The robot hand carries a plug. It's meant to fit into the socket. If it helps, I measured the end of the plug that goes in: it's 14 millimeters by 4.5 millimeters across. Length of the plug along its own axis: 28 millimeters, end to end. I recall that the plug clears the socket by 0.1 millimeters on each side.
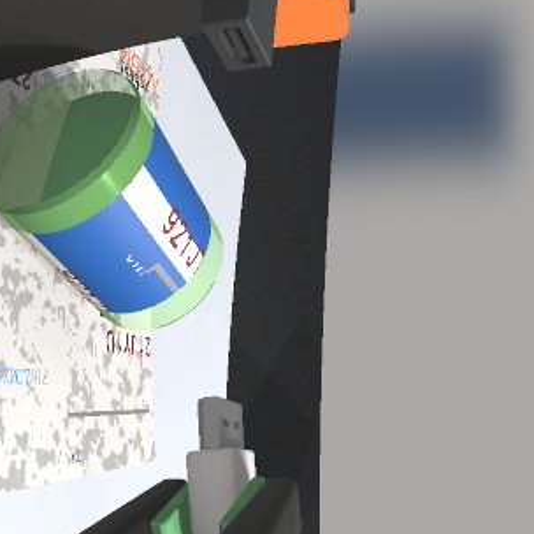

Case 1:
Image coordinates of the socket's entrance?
(237, 46)
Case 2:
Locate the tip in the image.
(218, 401)
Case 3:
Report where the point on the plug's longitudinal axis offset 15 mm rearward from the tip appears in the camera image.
(223, 485)
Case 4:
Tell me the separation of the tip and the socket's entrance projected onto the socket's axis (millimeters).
73.2 mm
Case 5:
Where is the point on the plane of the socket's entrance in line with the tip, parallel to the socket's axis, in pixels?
(237, 46)
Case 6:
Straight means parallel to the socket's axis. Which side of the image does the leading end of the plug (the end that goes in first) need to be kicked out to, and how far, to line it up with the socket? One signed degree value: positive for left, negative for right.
-2°
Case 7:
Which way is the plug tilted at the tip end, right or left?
Left
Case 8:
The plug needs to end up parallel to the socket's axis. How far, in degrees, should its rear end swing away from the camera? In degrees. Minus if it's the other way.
1
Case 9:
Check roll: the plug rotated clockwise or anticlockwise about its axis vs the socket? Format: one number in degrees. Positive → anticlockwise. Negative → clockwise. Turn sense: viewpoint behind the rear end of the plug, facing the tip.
-1
